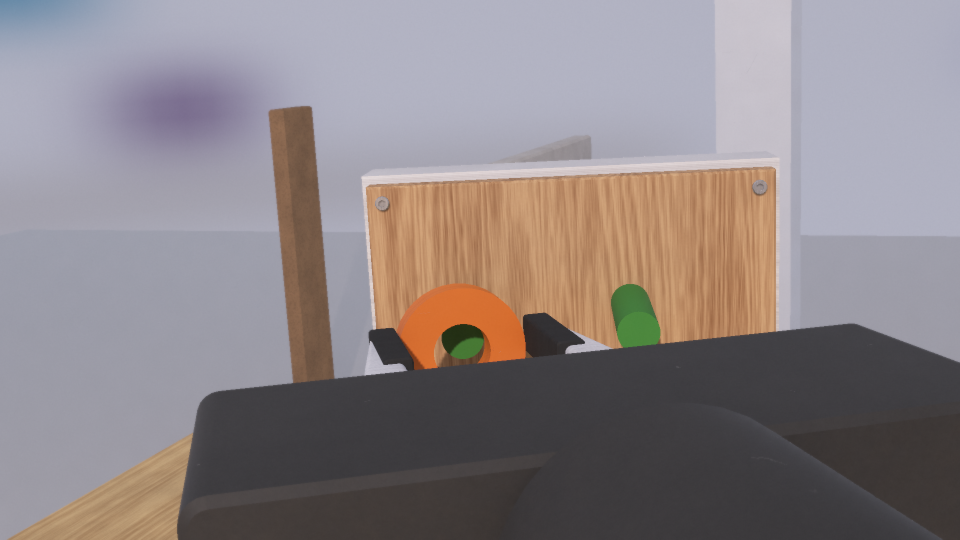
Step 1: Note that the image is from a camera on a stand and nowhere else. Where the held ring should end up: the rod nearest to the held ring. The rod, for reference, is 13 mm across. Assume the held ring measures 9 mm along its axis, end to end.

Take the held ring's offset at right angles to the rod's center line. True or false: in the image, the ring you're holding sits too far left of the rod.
True
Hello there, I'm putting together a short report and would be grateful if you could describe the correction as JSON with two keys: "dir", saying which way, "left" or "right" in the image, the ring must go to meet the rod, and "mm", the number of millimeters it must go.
{"dir": "right", "mm": 0.8}
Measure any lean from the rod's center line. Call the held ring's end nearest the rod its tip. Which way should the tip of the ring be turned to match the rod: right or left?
Right
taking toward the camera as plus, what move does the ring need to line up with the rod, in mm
+0.9 mm
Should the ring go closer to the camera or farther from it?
Closer
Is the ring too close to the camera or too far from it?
Too far
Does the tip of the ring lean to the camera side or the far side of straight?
It leans to the far side, by 7°.
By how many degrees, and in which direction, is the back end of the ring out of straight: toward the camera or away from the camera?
7°, toward the camera
